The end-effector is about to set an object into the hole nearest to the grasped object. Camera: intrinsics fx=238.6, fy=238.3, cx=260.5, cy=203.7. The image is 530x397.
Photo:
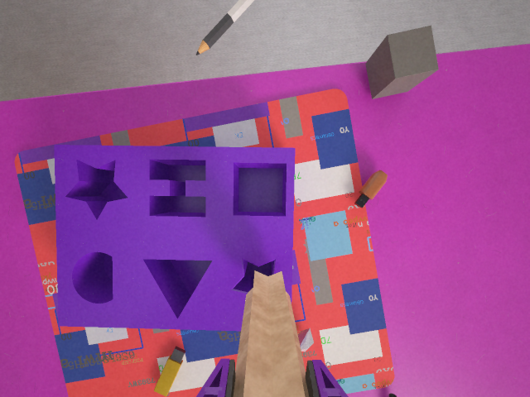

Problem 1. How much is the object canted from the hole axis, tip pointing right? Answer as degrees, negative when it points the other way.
-1

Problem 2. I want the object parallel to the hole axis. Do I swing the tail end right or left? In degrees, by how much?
1° left

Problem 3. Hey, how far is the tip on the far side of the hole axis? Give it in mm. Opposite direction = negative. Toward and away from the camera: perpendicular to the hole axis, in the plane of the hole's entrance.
0.5

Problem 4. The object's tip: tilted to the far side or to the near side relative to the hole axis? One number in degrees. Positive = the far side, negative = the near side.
-5

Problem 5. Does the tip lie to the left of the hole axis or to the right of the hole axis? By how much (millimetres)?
8.3 mm right
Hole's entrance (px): (258, 281)
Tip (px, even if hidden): (267, 287)
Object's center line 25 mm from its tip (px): (268, 304)
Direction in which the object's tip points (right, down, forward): [0.01, -0.13, 0.99]
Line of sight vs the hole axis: 21°
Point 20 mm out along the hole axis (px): (257, 291)
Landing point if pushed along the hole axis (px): (267, 282)
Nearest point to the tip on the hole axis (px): (257, 286)
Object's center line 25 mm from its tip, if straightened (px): (268, 301)
